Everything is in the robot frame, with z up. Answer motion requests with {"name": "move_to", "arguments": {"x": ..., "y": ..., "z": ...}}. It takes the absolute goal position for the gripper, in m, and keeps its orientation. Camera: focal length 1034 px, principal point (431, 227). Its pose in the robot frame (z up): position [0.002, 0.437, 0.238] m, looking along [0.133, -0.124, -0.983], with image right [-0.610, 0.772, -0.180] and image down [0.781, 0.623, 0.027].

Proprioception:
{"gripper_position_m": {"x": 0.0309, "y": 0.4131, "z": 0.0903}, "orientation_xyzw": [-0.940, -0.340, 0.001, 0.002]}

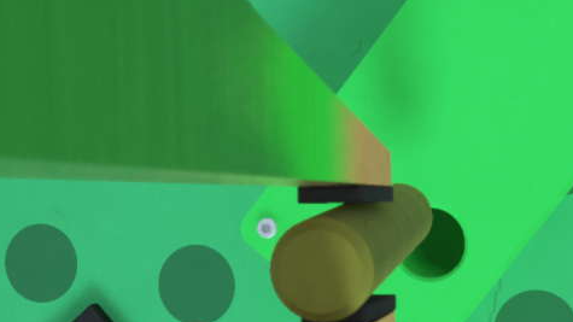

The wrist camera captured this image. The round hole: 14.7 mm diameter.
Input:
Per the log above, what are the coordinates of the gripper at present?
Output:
{"x": 0.0309, "y": 0.4131, "z": 0.0903}
